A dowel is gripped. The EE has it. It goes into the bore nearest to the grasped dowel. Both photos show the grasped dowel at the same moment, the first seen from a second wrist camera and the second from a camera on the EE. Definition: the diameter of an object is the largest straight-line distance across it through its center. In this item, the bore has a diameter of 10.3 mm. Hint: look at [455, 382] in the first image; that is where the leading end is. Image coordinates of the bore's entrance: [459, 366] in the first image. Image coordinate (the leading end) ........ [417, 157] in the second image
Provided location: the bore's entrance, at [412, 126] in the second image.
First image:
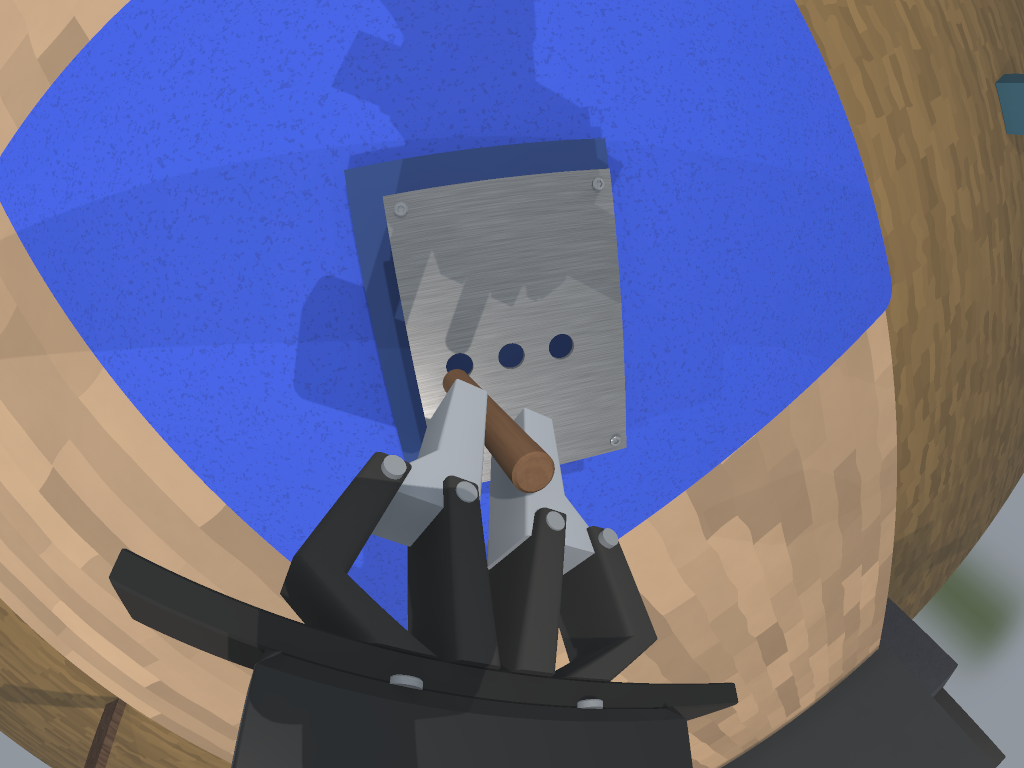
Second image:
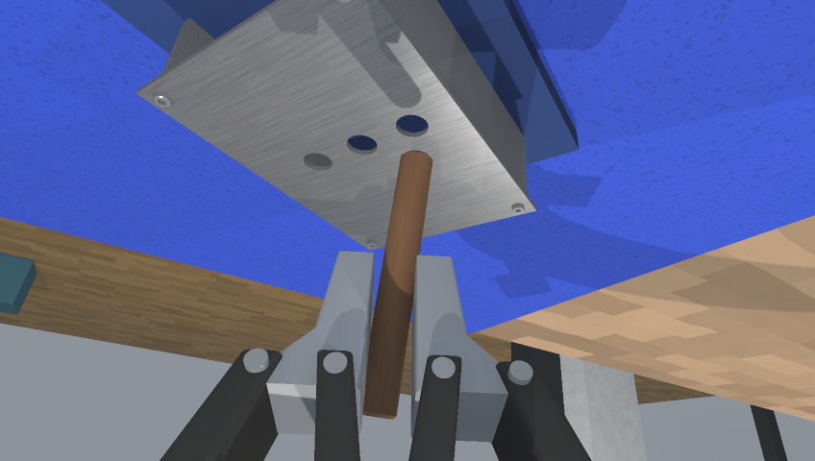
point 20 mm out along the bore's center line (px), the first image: [466, 385]
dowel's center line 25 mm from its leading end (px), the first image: [474, 404]
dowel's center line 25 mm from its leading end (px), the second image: [404, 235]
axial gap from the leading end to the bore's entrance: 13.6 mm
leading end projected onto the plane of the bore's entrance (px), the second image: [419, 122]
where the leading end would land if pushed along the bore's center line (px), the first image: [451, 369]
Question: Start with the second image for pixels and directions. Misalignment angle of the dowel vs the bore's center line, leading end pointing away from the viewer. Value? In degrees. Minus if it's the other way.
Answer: -7
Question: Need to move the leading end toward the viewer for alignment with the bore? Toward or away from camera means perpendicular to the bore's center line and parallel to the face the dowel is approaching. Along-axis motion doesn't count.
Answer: no
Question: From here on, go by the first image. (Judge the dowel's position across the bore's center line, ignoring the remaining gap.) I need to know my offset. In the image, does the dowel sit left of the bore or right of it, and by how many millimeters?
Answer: Left of it, 3.1 mm
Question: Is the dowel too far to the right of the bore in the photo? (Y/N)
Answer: N
